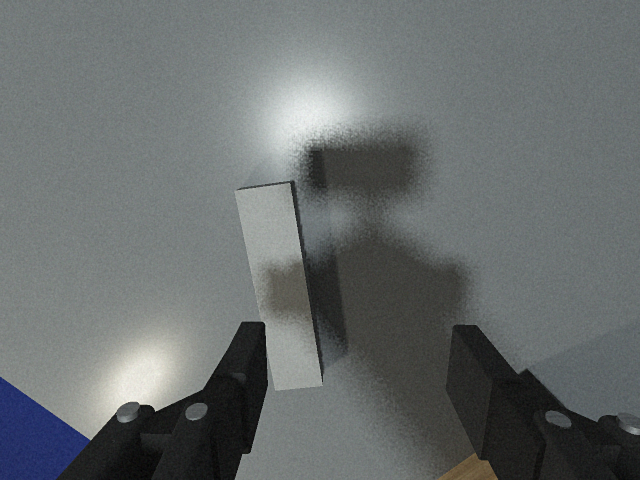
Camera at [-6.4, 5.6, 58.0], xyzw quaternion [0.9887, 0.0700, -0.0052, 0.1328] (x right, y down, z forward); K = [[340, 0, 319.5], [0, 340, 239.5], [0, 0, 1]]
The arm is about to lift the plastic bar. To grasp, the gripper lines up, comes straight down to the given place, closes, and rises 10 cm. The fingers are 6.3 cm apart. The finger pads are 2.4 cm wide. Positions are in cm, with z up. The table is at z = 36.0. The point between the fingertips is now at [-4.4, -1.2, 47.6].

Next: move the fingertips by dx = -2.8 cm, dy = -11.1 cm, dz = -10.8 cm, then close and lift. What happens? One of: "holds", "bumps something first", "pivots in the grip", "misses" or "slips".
slips

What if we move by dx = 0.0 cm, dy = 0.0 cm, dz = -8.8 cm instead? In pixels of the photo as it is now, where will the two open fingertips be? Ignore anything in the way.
[293, 268] and [398, 270]

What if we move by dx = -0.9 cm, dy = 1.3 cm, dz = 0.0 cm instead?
[244, 319] and [431, 322]

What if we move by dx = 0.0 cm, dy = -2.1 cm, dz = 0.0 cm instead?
[261, 405] and [434, 409]

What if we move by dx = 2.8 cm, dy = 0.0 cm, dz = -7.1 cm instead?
[339, 286] and [455, 287]
